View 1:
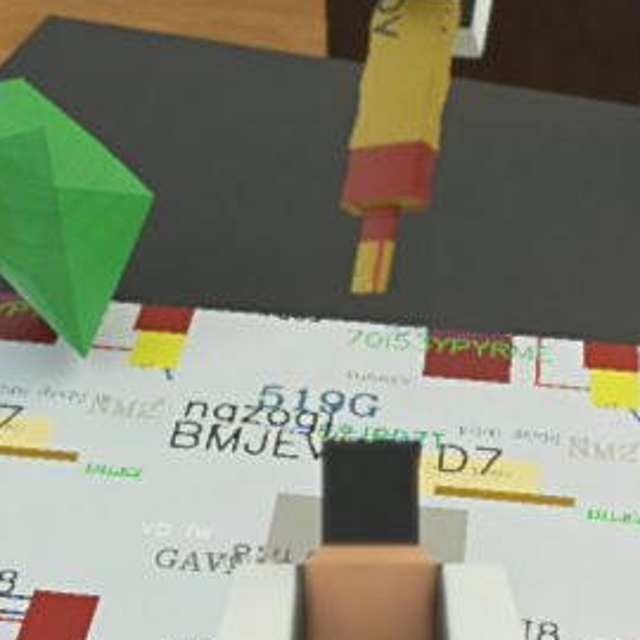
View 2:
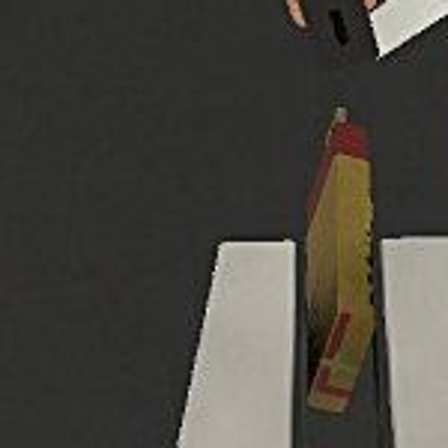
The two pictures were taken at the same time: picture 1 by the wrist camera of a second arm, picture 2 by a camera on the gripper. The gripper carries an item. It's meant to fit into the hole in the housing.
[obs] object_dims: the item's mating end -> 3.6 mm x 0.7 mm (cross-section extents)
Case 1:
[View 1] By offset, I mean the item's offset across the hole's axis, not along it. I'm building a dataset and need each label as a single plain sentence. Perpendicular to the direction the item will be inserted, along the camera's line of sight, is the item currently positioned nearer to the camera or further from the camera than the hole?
It is positioned further from the camera.

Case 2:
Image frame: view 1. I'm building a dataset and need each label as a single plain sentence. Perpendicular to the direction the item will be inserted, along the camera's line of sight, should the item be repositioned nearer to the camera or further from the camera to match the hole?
It should be repositioned nearer to the camera.

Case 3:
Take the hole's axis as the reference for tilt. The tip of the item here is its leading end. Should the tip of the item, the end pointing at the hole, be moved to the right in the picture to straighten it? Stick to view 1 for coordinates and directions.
Yes

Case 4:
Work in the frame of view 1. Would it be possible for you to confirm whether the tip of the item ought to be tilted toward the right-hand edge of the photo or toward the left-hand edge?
It ought to be tilted toward the right-hand edge.

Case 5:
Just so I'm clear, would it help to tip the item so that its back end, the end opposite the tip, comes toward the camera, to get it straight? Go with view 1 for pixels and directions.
Yes

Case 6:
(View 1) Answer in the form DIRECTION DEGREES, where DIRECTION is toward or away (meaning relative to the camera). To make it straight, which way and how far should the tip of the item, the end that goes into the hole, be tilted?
away 4.5

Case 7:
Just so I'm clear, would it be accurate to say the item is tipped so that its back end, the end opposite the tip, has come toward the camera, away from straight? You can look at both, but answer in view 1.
No
